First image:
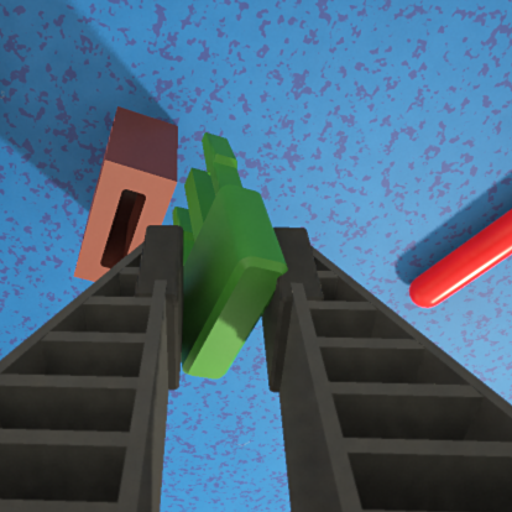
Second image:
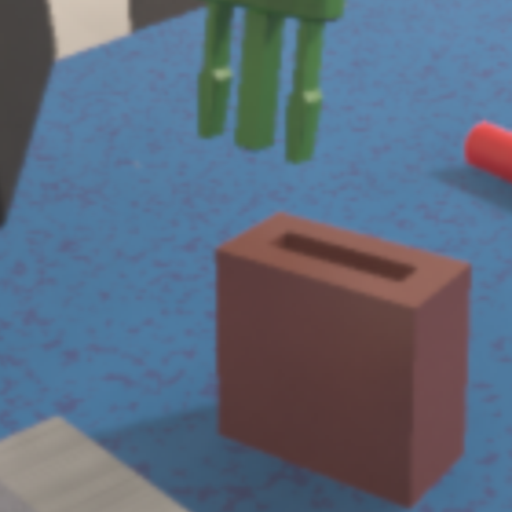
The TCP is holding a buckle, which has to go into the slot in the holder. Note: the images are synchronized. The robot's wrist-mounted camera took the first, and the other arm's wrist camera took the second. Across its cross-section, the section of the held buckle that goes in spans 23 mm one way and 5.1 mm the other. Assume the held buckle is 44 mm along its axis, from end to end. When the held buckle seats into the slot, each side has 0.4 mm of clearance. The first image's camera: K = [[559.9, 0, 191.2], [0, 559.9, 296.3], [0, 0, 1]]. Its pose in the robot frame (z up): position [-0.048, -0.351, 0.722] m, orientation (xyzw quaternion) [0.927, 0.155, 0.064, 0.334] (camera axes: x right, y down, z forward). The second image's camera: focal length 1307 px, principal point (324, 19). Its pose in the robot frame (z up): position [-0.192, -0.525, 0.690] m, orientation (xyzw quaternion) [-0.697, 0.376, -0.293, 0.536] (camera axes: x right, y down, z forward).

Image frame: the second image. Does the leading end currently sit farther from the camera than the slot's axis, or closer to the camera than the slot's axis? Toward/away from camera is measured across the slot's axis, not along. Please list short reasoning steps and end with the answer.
The second image: leading end at (253, 147), slot at (341, 255)
The first image: leading end at (198, 178), slot at (122, 232)
Let g be the gap along the axis, d the offset away from the second image's camera, and s the offset to the right in the second image
s ≈ -13.9 mm
In the second image it looks 17.5 mm out along the axis: 0.91 g + 0.42 d + 0.02 s = 17.5
In the first image it looks 14.3 mm across the axis (right is positive): 0.9 d + 0.45 s = 14.3
Solving: g = 9.0 mm, d = 22.8 mm
Answer: farther

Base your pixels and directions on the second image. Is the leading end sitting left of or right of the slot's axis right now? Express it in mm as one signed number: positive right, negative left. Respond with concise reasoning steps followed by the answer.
Leading end at (253, 147), slot at (341, 255)
Gap along the axis ≈ 8.9 mm
Pushed straight in, it lands at (254, 197)
Its miss has a component of 87.3 px left
Scale that way ≈ 6.28 px/mm
Offset = 87.3 / 6.28 = 13.9 mm
Answer: -13.9

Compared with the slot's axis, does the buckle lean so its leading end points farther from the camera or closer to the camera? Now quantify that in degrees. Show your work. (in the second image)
If it were straight, the buckle would be seen about 70° from end-on
It's seen about 74° from end-on
Its rear end leans 74 - 70 = 4° farther from the camera, so its leading end points closer to the camera
Answer: 4° closer

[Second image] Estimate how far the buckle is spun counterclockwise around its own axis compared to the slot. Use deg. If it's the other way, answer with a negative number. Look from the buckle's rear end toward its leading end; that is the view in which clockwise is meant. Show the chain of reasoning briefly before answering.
Across its leading end, its midline runs from (205, 133) to (304, 161)
Matched to the slot, that would run from (204, 133) to (305, 161)
So it's rolled about 1° clockwise
Answer: -1

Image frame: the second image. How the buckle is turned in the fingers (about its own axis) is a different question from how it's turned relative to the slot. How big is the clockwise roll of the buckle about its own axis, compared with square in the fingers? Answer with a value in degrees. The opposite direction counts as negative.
20

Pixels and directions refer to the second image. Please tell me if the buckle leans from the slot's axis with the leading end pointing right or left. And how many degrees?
5° left

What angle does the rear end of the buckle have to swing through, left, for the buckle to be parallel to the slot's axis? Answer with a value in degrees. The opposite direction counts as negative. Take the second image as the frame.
5

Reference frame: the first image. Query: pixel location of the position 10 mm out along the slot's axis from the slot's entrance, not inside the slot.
(118, 255)

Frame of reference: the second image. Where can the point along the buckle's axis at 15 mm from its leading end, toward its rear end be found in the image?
(261, 59)

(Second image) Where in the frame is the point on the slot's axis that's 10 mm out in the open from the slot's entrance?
(342, 194)

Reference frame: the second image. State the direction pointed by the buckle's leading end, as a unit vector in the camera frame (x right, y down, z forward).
[-0.09, 0.98, 0.18]

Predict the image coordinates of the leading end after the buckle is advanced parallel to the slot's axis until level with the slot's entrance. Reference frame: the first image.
(197, 159)

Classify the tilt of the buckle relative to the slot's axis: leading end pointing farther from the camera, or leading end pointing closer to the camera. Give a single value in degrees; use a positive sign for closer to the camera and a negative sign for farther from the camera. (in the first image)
3

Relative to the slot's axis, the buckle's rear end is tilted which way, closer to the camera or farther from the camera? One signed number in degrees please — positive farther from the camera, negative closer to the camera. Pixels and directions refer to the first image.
3
